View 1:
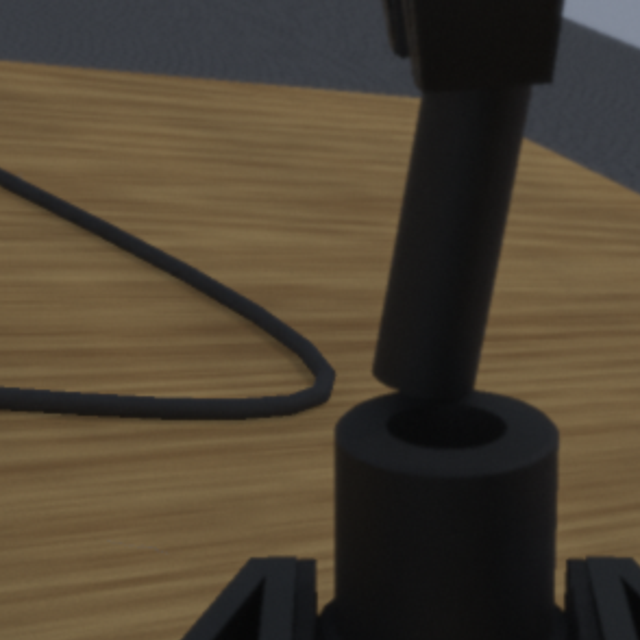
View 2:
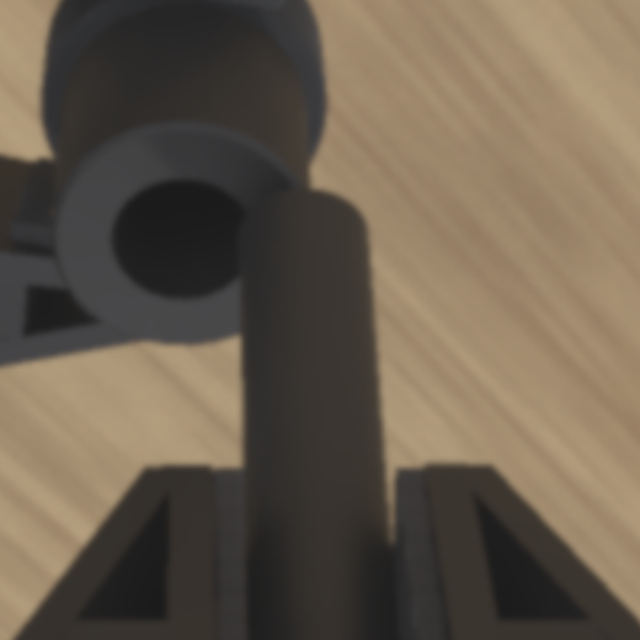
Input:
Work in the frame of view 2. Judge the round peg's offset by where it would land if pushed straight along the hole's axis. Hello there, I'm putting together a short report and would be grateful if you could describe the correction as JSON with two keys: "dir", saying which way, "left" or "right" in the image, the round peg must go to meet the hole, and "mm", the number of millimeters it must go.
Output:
{"dir": "left", "mm": 8}

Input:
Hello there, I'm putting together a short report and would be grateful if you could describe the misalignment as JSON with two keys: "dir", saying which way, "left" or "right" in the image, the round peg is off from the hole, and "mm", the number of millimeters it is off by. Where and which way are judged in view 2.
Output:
{"dir": "right", "mm": 8}

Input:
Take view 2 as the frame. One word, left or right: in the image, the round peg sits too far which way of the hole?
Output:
right

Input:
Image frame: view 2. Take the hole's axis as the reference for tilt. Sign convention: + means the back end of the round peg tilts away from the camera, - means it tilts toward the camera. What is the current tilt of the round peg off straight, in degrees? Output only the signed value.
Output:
+10
